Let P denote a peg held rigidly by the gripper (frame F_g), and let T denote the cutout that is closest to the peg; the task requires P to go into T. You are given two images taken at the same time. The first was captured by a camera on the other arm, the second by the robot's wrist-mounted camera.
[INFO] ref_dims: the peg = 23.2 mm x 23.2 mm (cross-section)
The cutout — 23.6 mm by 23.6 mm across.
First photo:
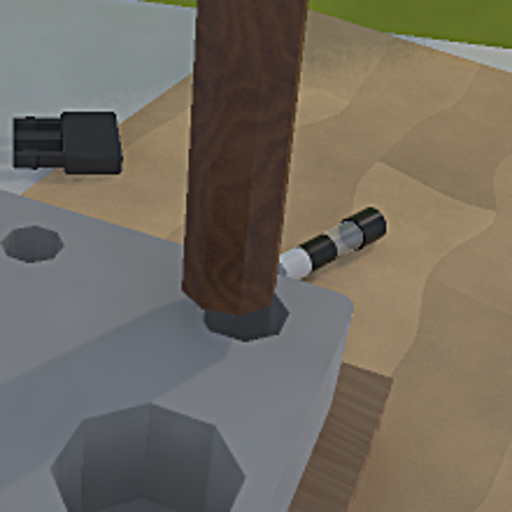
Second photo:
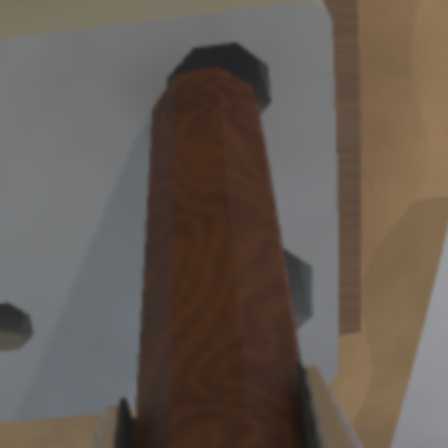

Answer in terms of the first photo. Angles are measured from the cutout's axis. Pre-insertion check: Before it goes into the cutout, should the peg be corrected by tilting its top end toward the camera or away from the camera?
Its top end should be tilted 5° toward the camera.

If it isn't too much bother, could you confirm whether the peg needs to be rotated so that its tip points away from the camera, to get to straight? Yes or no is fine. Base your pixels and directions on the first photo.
Yes

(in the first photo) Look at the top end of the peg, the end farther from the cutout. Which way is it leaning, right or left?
Left

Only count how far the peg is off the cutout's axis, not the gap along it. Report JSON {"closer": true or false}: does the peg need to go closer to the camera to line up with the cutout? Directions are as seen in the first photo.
{"closer": false}

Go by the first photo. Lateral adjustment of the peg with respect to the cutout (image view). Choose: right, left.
Right
